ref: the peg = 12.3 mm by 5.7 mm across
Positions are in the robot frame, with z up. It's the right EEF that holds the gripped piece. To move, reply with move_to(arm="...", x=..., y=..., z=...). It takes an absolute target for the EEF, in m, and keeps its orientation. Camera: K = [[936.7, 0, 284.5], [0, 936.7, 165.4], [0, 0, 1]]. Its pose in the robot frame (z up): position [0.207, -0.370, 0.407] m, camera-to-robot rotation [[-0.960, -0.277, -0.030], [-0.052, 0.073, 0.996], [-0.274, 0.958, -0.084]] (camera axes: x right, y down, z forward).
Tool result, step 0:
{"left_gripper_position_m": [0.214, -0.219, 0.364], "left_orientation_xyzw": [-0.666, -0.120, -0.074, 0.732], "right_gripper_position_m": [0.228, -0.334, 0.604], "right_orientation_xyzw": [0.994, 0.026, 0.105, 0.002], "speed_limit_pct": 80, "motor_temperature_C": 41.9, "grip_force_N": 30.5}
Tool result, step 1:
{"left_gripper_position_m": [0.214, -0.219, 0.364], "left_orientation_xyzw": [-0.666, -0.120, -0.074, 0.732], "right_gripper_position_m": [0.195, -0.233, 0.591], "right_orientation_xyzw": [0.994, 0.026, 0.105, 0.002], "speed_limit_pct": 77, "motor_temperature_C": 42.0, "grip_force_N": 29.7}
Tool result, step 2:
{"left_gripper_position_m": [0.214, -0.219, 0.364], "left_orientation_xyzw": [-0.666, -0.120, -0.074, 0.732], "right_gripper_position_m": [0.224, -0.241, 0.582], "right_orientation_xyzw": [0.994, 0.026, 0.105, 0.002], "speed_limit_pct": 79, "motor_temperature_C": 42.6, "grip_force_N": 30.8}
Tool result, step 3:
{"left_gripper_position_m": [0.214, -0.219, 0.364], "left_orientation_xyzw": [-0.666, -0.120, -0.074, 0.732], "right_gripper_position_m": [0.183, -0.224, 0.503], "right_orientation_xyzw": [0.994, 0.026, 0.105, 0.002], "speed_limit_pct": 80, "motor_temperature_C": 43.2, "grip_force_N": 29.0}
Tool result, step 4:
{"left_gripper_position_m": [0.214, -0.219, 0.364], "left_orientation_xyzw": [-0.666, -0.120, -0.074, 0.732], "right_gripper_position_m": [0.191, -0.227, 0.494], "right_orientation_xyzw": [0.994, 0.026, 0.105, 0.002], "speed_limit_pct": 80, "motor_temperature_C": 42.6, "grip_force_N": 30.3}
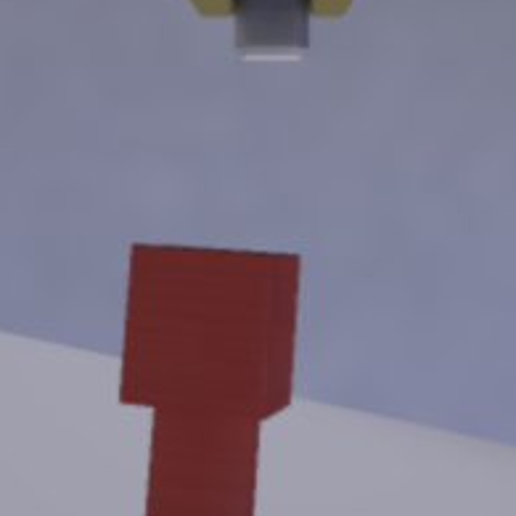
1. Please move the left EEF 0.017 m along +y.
move_to(arm="left", x=0.214, y=-0.202, z=0.364)
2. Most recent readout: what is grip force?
30.3 N
